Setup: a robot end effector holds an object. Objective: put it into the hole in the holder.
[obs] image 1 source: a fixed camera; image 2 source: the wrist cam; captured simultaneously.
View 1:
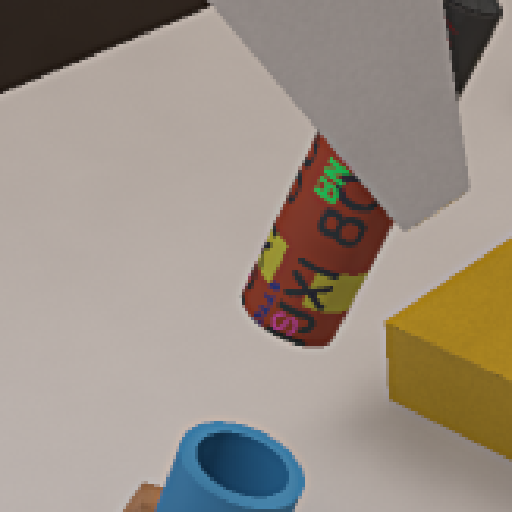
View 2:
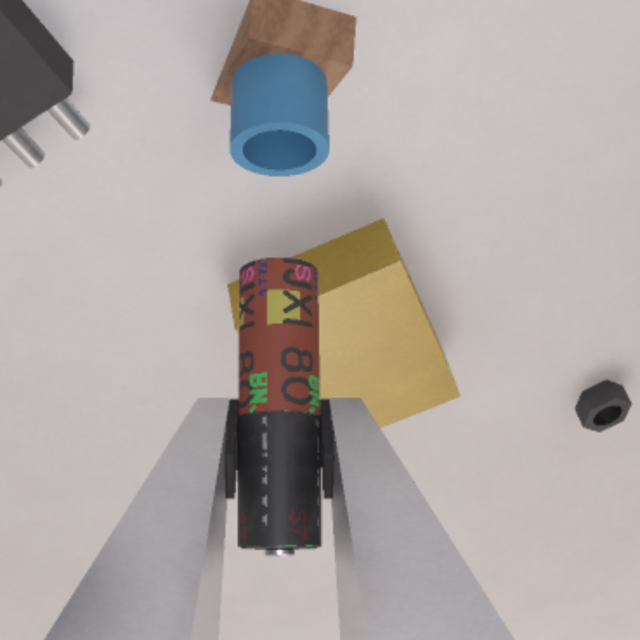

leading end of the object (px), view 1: x=287, y=317
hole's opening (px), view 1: x=242, y=464
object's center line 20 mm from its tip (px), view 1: x=348, y=194
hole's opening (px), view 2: x=279, y=150
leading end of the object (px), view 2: x=278, y=269
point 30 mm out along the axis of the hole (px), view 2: x=279, y=288
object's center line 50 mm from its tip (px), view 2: x=279, y=548
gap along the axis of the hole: 27.4 mm
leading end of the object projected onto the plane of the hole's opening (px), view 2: x=278, y=143
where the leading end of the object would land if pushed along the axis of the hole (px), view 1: x=228, y=465

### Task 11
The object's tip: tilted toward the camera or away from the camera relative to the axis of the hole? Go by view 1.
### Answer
toward

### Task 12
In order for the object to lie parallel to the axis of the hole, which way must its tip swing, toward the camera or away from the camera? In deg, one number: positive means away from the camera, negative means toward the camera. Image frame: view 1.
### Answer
3

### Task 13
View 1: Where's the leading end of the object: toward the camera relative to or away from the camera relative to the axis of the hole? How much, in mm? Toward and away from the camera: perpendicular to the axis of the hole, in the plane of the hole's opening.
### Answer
toward, 1.6 mm

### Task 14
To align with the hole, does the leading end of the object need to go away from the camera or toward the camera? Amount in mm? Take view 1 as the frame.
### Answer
away, 1.6 mm
